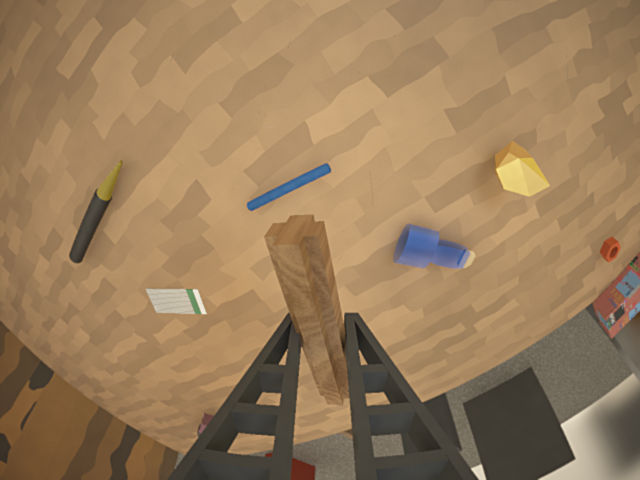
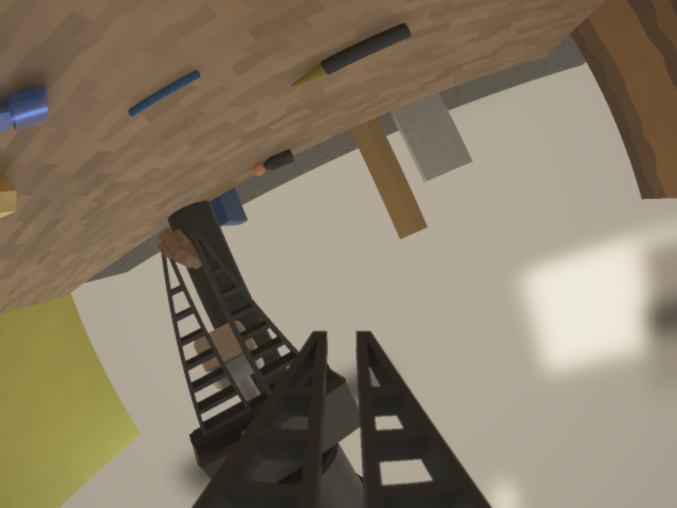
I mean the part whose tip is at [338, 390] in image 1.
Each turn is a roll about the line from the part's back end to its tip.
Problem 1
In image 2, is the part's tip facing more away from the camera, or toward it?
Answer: toward
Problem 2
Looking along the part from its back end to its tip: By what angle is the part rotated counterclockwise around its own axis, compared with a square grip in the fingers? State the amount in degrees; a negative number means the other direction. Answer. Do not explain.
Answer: -13
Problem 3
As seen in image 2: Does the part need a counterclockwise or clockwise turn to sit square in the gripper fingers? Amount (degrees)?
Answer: clockwise, 13°
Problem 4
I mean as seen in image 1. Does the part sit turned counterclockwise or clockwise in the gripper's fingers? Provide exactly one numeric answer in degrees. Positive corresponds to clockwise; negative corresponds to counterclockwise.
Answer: 13
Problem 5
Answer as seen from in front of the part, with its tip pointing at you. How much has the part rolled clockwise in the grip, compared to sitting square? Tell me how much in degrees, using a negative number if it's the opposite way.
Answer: -13
